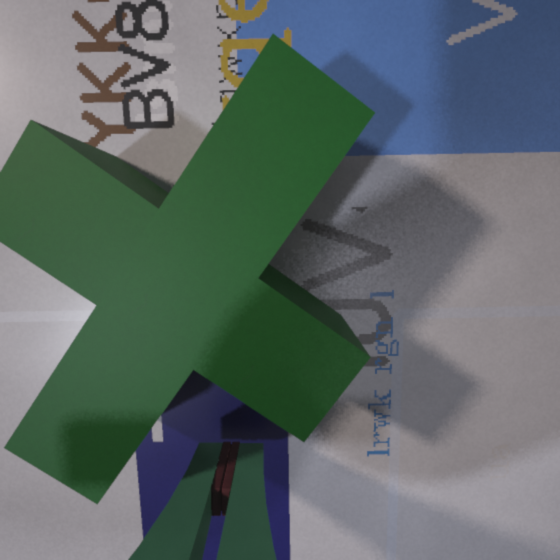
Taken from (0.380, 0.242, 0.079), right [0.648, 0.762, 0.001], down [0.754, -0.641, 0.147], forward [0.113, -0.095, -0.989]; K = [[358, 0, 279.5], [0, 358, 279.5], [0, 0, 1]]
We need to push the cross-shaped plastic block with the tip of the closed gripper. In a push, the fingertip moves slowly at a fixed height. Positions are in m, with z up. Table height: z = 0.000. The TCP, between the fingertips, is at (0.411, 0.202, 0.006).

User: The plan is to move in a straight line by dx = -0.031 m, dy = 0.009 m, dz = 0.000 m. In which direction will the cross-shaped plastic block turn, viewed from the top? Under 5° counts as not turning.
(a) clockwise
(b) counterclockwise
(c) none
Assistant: a

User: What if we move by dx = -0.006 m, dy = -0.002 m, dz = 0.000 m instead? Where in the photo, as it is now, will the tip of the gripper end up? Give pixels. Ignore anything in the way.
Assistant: (207, 440)

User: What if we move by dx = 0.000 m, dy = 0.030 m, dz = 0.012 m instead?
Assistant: (346, 393)

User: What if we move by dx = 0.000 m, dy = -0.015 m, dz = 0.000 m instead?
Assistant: (182, 491)
